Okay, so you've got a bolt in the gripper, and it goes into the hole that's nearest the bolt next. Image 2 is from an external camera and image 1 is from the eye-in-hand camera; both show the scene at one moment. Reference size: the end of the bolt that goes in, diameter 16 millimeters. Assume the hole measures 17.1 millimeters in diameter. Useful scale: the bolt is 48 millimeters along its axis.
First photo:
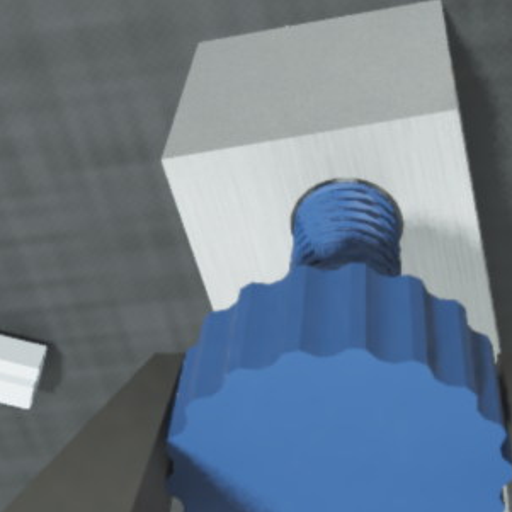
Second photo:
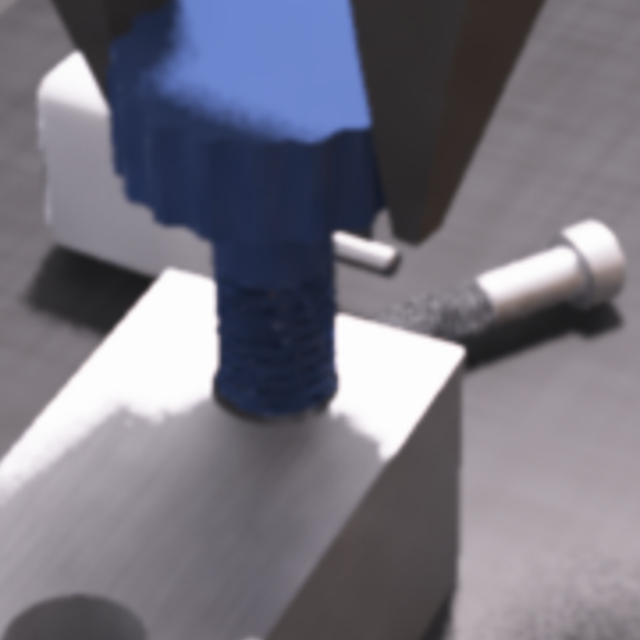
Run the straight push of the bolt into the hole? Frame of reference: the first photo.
Yes. It's lined up and straight, so guide it straight in.
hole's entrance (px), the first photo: [346, 225]
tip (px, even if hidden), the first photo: [346, 223]
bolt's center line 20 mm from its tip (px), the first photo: [344, 311]
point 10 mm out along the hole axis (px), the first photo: [345, 266]
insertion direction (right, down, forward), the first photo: [0.00, -0.51, 0.86]
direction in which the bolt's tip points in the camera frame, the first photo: [0.00, -0.52, 0.86]
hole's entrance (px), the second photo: [275, 383]
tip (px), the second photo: [277, 380]
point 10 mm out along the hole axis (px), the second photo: [273, 320]
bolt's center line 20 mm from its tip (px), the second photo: [273, 252]
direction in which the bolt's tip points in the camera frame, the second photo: [0.05, 0.84, 0.54]
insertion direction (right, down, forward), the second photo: [0.05, 0.84, 0.54]
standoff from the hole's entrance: 0.02 cm
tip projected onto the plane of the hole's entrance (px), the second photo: [277, 381]
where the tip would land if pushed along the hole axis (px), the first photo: [346, 222]
